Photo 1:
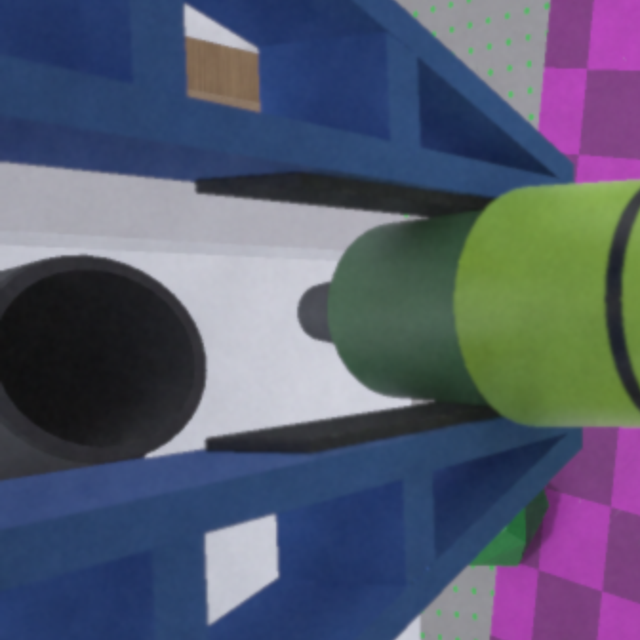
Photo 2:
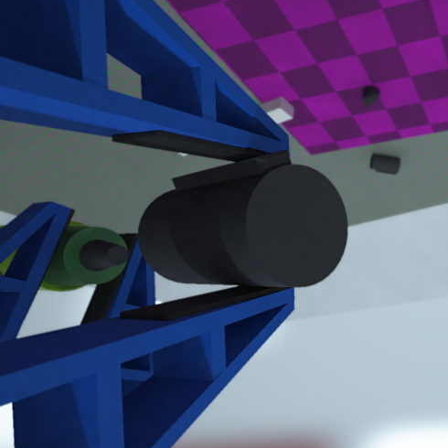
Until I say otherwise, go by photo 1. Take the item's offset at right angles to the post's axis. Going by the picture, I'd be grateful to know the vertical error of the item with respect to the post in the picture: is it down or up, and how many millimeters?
Down, 3.6 mm
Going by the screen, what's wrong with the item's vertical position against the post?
It's low
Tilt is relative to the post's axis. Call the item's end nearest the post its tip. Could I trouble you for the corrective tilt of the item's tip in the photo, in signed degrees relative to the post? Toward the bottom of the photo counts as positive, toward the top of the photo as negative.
+10°
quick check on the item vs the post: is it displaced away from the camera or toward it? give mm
away from the camera, 2.9 mm
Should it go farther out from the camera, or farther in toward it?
Farther in toward the camera, 2.9 mm.
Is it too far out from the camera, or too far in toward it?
Too far out from the camera, 2.9 mm.
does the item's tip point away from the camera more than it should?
yes
